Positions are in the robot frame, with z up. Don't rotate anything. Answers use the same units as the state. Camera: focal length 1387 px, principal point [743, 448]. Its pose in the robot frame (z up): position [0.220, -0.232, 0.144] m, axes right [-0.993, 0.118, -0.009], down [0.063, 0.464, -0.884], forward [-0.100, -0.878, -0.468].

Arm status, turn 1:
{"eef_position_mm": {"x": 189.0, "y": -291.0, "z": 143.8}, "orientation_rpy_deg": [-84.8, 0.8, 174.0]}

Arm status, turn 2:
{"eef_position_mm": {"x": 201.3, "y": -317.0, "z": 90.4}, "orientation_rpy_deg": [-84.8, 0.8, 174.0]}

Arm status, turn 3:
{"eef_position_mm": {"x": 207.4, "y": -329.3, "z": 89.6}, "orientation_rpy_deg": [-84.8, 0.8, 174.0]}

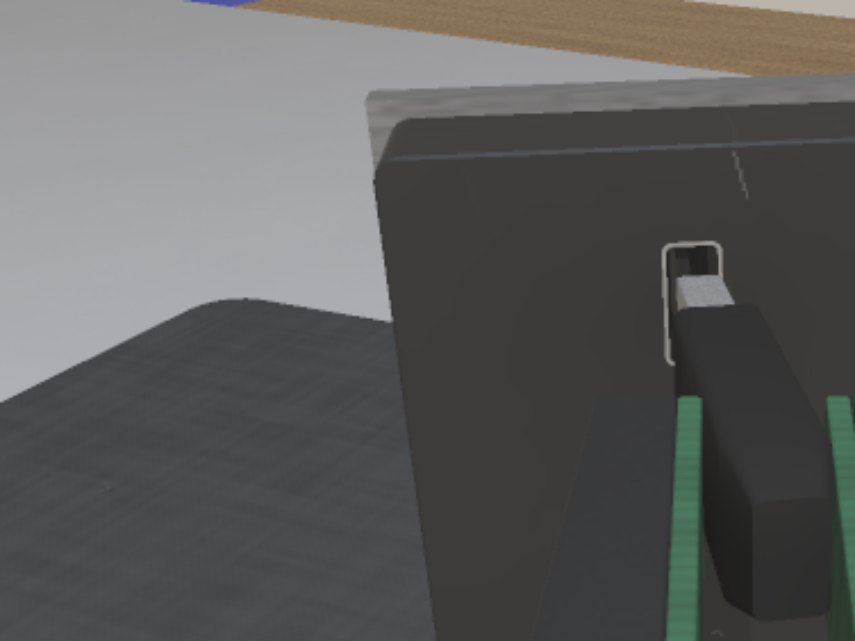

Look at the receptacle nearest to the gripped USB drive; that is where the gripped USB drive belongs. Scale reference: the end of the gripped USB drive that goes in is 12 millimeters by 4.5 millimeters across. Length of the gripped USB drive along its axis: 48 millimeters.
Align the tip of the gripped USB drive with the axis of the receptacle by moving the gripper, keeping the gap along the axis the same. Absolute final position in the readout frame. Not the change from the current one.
{"x": 207.7, "y": -329.3, "z": 91.1}
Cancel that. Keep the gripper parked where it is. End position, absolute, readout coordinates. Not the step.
{"x": 207.4, "y": -329.3, "z": 89.6}
